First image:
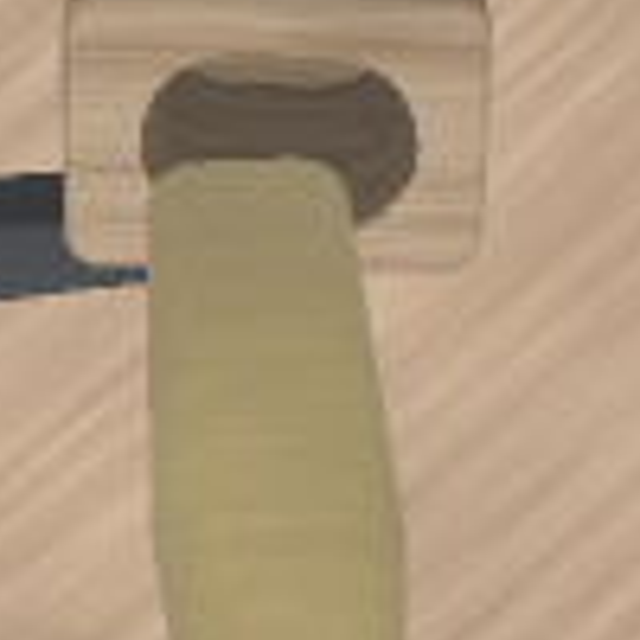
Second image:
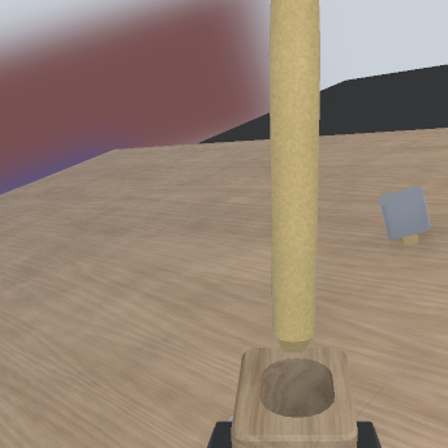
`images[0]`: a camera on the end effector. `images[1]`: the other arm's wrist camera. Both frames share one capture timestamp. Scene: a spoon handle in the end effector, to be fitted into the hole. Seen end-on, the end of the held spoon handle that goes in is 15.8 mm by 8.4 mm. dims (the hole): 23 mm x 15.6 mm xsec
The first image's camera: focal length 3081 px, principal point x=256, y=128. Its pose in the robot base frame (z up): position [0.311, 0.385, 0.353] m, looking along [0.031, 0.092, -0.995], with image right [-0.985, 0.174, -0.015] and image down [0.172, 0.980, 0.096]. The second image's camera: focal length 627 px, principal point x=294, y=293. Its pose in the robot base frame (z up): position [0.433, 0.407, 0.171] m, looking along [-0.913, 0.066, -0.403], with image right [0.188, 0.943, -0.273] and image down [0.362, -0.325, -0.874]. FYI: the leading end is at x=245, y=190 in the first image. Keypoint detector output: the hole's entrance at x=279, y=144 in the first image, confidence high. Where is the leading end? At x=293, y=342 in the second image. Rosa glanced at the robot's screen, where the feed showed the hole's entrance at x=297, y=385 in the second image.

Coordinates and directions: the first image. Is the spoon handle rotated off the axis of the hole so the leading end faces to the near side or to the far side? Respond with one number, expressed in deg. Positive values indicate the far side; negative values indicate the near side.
0
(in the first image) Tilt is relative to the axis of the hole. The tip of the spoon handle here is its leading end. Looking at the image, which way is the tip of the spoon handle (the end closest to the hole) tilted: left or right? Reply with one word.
left
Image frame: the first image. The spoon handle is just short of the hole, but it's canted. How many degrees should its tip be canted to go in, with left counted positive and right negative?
-3°
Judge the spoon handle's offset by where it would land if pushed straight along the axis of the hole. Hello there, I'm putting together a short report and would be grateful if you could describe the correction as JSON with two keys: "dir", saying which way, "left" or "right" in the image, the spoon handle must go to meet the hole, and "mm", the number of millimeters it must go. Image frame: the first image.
{"dir": "right", "mm": 2.6}
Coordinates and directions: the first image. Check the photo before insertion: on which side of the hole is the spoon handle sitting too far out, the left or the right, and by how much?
The left, 2.6 mm
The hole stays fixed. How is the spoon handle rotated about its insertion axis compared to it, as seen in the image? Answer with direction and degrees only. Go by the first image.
counterclockwise 3 degrees
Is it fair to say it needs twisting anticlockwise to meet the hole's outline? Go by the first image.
No
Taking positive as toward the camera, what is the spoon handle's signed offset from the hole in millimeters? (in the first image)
+0.8 mm
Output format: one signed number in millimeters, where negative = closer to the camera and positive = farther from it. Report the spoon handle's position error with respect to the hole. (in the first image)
-0.8
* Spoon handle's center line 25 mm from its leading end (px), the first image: x=258, y=325
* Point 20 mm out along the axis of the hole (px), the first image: x=277, y=241
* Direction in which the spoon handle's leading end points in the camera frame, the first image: [-0.04, -0.37, 0.93]
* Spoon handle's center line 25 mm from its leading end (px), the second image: x=293, y=222
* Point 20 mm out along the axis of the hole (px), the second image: x=297, y=301
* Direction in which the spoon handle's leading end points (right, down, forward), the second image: [0.00, 0.93, 0.36]
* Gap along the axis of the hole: 11.9 mm
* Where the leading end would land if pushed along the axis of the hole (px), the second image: x=293, y=392
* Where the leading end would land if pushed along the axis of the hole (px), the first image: x=247, y=134
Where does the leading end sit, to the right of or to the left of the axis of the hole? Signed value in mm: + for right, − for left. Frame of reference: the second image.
-0.8
